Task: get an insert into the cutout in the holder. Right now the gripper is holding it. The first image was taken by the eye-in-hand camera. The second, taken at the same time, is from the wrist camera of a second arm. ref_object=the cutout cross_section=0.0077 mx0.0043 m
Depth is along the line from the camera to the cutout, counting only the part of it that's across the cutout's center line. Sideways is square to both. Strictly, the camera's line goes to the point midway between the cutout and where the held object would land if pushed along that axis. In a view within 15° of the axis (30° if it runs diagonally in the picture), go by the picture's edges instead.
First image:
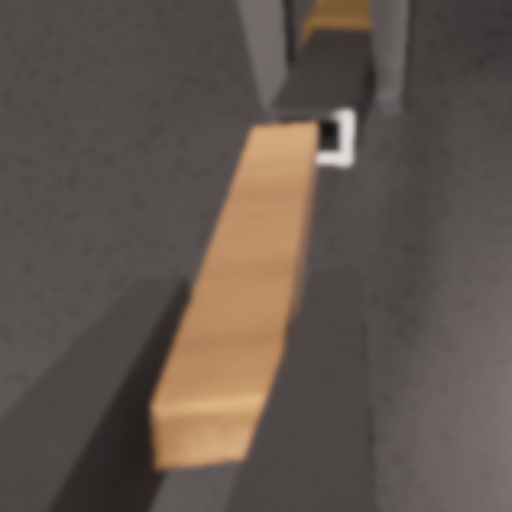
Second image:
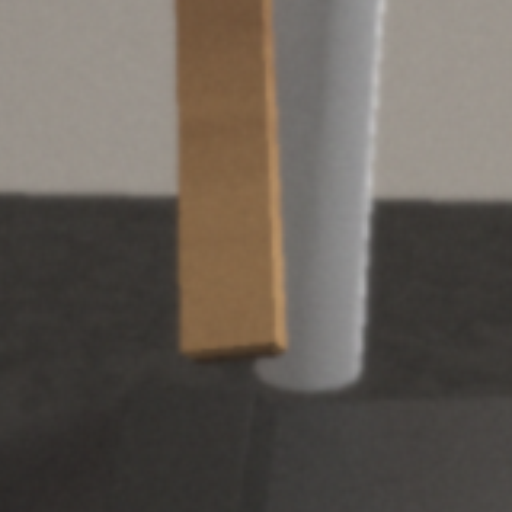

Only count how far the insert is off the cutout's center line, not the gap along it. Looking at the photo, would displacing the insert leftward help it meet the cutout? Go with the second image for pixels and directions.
Yes
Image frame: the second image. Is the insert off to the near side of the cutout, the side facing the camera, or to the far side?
near
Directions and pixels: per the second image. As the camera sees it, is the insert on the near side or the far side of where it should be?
the near side
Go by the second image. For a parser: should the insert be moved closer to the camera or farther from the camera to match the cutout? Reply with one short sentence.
It should be moved farther from the camera.
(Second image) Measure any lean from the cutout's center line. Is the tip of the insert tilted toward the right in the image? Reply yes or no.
yes
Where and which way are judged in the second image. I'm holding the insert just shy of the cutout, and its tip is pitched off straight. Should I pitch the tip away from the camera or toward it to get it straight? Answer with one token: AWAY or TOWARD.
TOWARD
